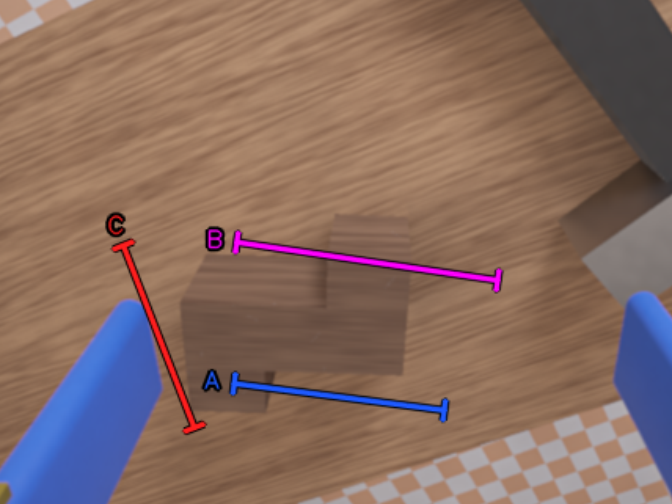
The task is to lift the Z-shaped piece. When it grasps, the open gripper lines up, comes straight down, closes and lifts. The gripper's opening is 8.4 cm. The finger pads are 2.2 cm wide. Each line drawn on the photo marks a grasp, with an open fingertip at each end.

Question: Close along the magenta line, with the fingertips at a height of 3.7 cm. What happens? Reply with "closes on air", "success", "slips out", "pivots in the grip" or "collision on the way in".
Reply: closes on air
